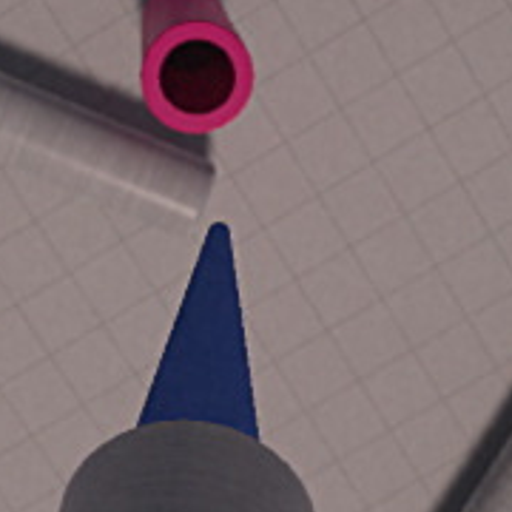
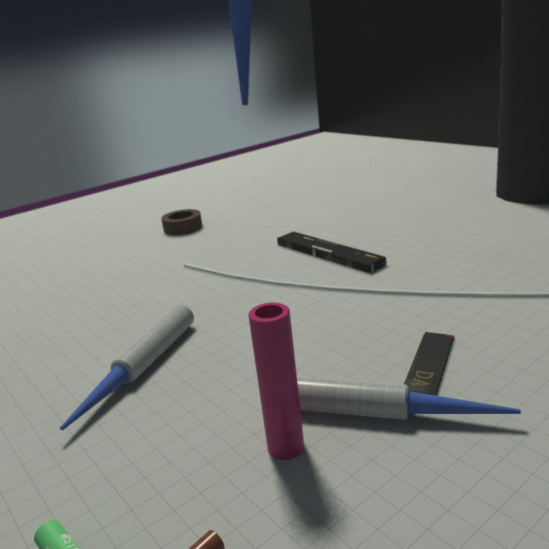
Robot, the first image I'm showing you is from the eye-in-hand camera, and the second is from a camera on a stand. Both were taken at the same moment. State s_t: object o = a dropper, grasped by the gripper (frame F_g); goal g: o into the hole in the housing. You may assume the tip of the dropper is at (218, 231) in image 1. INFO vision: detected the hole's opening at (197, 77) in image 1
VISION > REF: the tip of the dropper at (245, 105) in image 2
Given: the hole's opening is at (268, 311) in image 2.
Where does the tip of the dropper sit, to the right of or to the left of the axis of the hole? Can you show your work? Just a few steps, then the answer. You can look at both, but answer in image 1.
Tip at (218, 231), hole at (197, 77)
Gap along the axis ≈ 79.5 mm
Pushed straight in, it lands at (190, 97)
Its miss has a component of 6.4 px to the left
Scale that way ≈ 6.83 px/mm
Offset = 6.4 / 6.83 = 0.9 mm
Answer: Left
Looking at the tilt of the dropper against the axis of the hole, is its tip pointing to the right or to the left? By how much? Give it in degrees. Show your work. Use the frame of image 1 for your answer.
Tip at (218, 231)
30 mm back along its center line: (202, 387)
If it were straight, that would be at (240, 335)
The difference has a component of 37.0 px to the left
At about 13.76 px/mm, that's 37.0 / 13.76 = 2.7 mm
Its rear end leans asin(2.7 / 30) = 5° that way, so its tip points to the right
Answer: 5° right
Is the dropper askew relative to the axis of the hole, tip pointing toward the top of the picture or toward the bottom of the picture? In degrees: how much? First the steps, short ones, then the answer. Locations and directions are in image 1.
Tip at (218, 231)
30 mm back along its center line: (202, 387)
If it were straight, that would be at (240, 335)
The difference has a component of 54.0 px toward the bottom of the picture
At about 13.09 px/mm, that's 54.0 / 13.09 = 4.1 mm
Its rear end leans asin(4.1 / 30) = 8° that way, so its tip points toward the top of the picture
Answer: 8° up
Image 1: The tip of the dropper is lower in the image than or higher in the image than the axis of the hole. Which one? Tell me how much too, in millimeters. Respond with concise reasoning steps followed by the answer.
Tip at (218, 231), hole at (197, 77)
Gap along the axis ≈ 79.5 mm
Pushed straight in, it lands at (190, 97)
Its miss has a component of 20.1 px toward the bottom of the picture
Scale that way ≈ 6.77 px/mm
Offset = 20.1 / 6.77 = 3.0 mm
Answer: 3.0 mm lower
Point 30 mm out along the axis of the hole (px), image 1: (206, 111)
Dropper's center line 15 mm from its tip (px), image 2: (242, 59)
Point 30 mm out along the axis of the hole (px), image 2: (260, 241)
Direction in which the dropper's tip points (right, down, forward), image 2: [0.03, 0.96, 0.27]
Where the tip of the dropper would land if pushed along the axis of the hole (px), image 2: (270, 307)
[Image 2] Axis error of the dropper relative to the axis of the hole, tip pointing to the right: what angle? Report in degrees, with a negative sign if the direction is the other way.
-5
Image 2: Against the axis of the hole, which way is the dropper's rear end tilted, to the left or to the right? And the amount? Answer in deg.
5° right
